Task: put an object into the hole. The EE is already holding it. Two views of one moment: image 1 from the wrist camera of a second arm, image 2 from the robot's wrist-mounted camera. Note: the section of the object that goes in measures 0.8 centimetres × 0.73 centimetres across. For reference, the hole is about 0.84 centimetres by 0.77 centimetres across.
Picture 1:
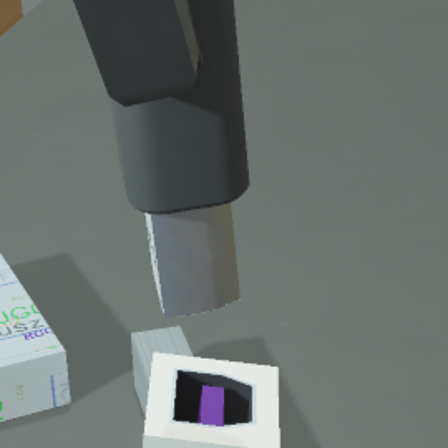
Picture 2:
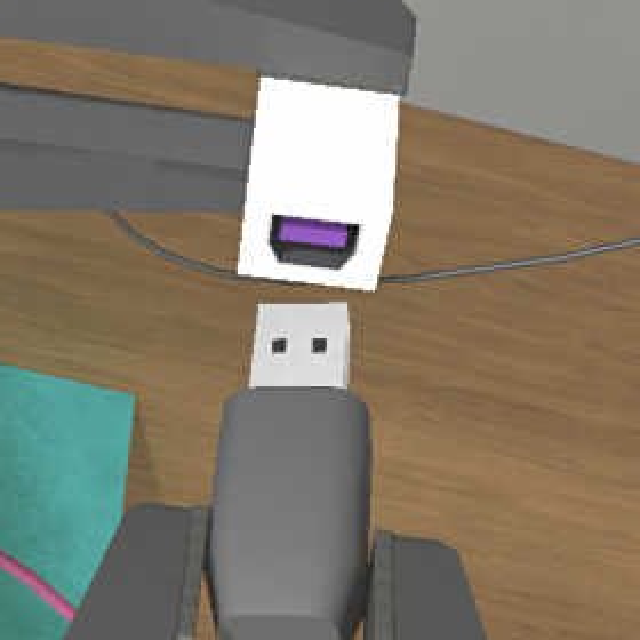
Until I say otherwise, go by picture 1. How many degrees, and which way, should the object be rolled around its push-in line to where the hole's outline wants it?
11° clockwise.

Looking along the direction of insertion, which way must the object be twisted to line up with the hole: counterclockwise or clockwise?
clockwise

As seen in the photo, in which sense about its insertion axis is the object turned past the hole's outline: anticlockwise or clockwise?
anticlockwise

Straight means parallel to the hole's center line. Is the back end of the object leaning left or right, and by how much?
Left, 12°

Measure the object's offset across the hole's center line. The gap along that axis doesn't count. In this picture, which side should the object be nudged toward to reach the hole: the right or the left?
It should be nudged toward the right.

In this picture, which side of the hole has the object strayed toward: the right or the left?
It has strayed toward the left.

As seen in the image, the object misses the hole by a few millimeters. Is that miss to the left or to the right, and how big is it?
To the left, 3 mm
